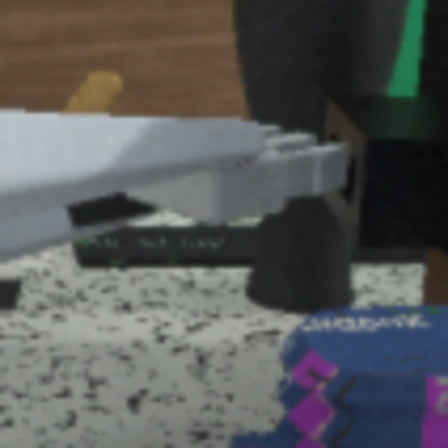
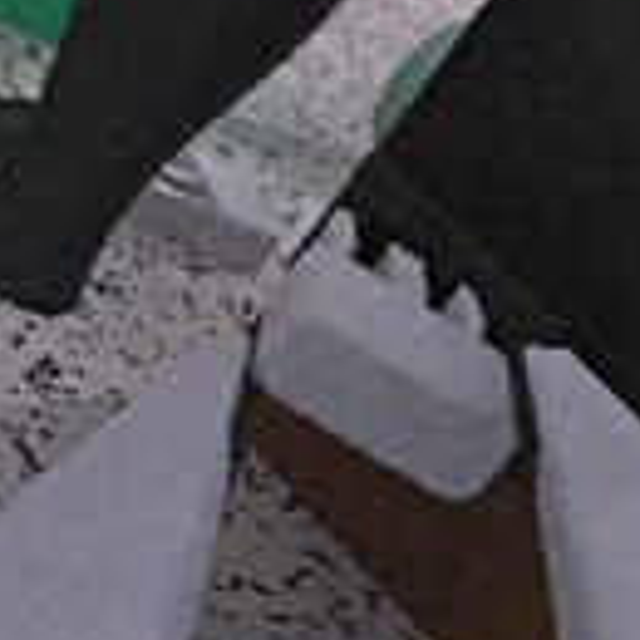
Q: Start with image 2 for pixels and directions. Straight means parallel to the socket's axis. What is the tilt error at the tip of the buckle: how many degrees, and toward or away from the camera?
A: 25° away from the camera
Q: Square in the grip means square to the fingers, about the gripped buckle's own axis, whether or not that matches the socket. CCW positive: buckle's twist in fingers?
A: -32°
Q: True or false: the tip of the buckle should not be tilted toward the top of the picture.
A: True
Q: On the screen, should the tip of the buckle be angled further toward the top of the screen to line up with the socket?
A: No
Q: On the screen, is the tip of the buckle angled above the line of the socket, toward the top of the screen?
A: Yes
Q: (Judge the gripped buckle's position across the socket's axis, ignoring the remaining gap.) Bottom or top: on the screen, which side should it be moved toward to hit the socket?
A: bottom
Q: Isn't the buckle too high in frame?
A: Yes
